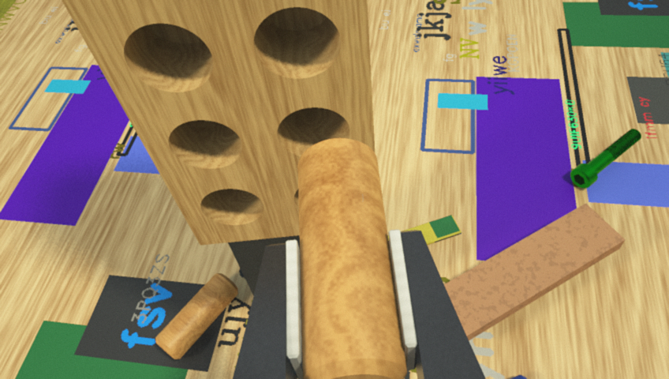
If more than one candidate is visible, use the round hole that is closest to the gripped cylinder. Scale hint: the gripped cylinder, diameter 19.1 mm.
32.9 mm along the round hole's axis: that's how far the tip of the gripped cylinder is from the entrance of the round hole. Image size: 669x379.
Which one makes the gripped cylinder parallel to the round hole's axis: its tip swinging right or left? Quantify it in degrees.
0.0 deg
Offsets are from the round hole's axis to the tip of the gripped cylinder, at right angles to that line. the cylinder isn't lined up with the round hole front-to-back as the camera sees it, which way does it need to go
forward, toward the camera
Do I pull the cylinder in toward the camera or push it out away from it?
Pull it in toward the camera, 9 mm.
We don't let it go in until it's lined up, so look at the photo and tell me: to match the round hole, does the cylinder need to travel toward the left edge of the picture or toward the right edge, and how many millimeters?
Toward the left edge, 8 mm
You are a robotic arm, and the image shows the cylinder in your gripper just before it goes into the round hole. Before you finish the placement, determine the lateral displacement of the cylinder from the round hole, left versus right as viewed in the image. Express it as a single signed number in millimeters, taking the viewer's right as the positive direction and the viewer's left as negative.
+8 mm
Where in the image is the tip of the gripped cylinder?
(337, 159)
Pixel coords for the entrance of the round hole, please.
(297, 45)
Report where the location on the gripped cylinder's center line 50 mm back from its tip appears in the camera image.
(354, 364)
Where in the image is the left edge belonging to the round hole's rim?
(254, 47)
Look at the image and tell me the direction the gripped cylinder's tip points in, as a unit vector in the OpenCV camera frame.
[-0.06, -0.79, 0.60]
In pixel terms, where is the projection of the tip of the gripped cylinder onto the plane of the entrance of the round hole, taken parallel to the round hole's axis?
(329, 69)
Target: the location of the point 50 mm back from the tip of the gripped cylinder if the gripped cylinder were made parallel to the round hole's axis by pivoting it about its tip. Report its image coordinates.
(354, 364)
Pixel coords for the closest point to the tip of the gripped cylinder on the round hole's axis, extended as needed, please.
(300, 136)
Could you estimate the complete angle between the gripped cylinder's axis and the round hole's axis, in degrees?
0.0 deg
